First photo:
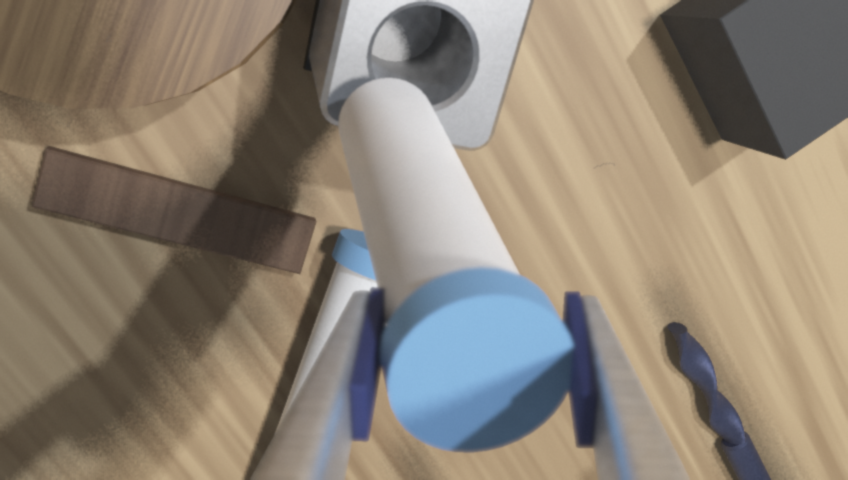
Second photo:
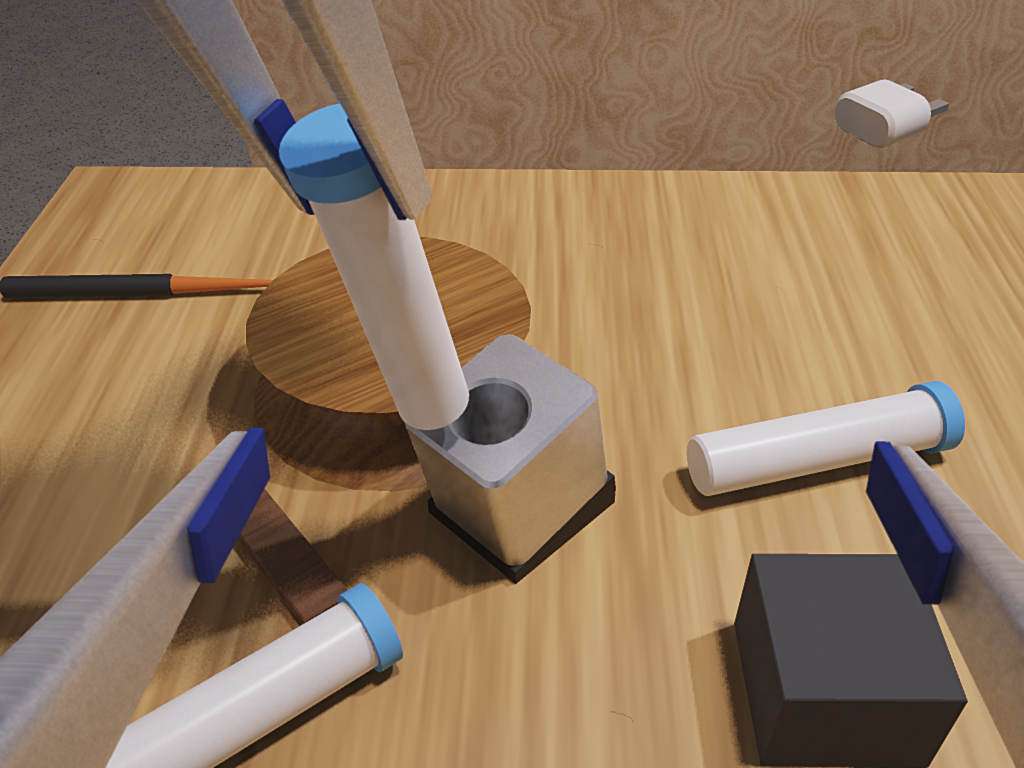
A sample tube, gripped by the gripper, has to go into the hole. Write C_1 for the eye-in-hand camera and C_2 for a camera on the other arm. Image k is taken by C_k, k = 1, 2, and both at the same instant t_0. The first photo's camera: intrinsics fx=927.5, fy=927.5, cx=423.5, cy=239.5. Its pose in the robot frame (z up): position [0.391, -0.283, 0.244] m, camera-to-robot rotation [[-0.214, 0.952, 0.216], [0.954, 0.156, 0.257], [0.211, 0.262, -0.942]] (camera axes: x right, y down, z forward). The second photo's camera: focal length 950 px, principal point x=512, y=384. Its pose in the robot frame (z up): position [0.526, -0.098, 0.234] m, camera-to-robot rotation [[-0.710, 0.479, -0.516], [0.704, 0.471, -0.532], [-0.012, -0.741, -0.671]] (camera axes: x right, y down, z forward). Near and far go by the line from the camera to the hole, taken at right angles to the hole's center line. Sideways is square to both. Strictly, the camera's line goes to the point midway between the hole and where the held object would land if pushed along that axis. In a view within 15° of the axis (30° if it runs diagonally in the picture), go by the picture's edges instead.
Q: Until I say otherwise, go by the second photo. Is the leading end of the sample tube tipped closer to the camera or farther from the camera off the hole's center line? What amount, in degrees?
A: Farther, 1.6°
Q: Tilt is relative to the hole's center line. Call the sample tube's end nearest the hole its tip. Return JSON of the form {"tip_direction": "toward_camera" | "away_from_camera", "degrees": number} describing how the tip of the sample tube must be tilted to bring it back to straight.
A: {"tip_direction": "toward_camera", "degrees": 1.6}
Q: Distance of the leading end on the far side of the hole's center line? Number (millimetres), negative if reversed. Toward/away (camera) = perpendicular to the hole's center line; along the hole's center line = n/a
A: 0
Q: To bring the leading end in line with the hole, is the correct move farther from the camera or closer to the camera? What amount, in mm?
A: 0 mm
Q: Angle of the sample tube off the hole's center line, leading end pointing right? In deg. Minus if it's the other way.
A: 1.3
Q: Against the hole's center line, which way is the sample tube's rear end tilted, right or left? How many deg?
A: Left, 1.3°
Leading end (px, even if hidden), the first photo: x=385, y=122
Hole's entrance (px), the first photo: x=423, y=58
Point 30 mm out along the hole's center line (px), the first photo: x=451, y=101
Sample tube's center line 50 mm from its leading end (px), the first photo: x=429, y=236
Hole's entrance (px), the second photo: x=489, y=410
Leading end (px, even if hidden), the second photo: x=434, y=402
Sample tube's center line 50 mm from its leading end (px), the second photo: x=385, y=271
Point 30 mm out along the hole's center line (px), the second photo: x=470, y=337
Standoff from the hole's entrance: 10 mm
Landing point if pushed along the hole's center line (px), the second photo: x=441, y=426
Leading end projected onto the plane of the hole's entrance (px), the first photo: x=379, y=106
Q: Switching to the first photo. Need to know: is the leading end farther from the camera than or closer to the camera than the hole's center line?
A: Farther
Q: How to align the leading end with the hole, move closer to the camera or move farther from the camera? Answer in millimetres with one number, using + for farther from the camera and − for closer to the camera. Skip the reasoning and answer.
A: -5
